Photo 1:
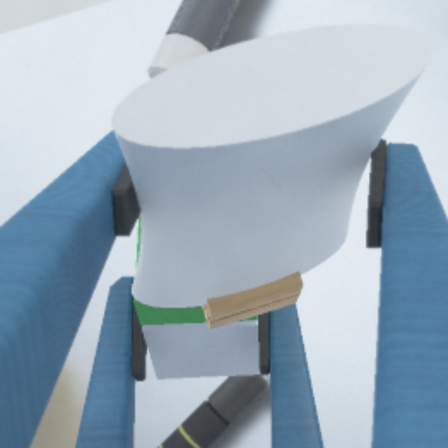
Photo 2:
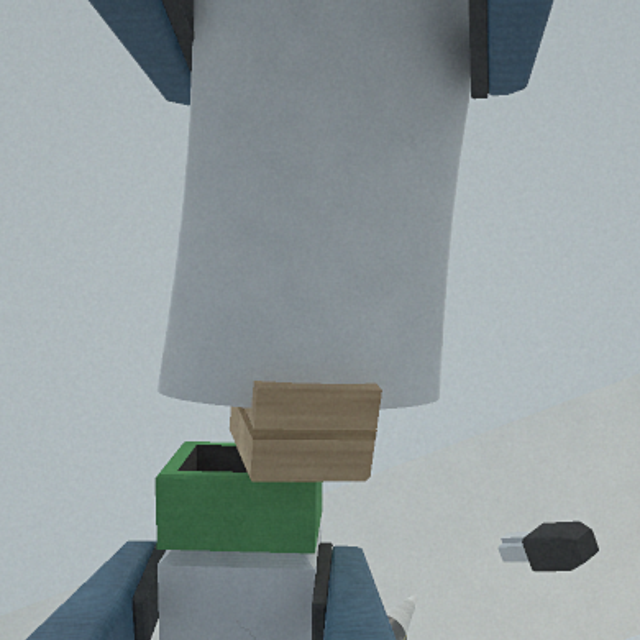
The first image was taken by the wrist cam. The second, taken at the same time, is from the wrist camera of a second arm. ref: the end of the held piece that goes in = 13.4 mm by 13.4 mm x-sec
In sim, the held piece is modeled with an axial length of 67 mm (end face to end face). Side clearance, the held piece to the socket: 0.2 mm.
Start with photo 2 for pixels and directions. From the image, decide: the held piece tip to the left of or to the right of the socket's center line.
right

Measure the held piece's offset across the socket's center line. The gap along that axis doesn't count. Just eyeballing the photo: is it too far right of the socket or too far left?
It's too far right.

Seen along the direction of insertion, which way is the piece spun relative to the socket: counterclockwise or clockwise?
It's spun counterclockwise.

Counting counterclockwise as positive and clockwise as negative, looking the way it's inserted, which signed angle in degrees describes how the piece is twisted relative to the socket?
17°

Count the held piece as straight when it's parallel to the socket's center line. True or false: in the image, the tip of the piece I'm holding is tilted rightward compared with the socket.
False

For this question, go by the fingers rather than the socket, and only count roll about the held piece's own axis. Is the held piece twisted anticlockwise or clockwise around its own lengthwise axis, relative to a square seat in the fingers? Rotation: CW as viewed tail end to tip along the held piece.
anticlockwise

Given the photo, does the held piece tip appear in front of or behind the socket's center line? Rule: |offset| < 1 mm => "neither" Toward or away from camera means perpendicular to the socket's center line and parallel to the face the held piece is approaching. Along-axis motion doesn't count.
in front

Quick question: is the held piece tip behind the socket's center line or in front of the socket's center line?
in front

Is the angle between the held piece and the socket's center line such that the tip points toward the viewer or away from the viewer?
away
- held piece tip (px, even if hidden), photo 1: [239, 275]
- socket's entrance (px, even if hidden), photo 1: [196, 245]
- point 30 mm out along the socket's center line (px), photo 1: [178, 141]
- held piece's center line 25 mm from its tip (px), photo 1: [250, 222]
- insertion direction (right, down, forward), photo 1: [-0.07, 0.54, 0.84]
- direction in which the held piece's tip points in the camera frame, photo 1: [-0.18, 0.39, 0.90]
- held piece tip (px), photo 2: [297, 457]
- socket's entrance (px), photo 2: [244, 458]
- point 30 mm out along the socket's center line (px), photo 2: [243, 196]
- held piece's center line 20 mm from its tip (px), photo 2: [315, 283]
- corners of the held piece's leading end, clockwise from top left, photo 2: [232, 435], [336, 436], [365, 481], [252, 482]
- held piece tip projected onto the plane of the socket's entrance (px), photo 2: [296, 472]
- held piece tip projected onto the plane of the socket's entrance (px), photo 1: [240, 280]
